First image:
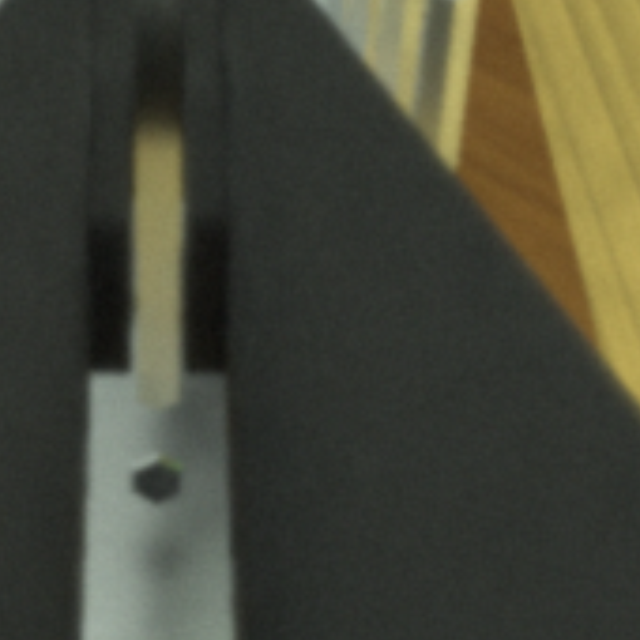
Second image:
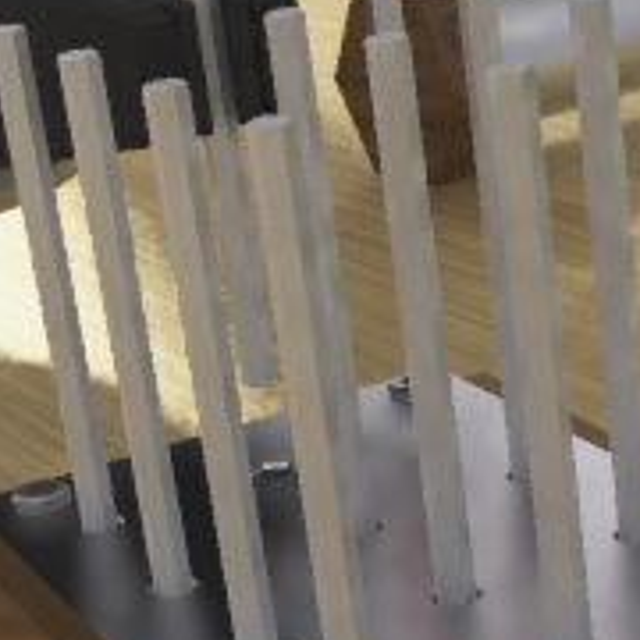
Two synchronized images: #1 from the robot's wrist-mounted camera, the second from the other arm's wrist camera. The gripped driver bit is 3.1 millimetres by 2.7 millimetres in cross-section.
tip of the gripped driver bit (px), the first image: (158, 395)
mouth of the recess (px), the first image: (157, 478)
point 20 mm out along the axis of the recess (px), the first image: (157, 271)
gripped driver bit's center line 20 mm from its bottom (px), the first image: (158, 170)
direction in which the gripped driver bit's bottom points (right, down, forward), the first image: [0.00, 0.80, 0.59]
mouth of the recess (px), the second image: (273, 471)
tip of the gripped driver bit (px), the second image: (259, 382)
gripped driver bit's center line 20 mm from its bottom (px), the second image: (225, 160)
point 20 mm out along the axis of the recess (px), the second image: (240, 256)
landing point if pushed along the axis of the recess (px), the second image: (273, 471)
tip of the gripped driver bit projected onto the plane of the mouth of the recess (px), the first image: (157, 478)
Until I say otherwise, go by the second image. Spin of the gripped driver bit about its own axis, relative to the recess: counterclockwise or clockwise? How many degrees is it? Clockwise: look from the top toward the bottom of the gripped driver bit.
0 degrees
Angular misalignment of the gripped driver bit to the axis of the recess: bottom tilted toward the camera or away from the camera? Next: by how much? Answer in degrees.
0 degrees
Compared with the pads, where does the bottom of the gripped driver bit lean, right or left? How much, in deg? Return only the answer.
0 degrees
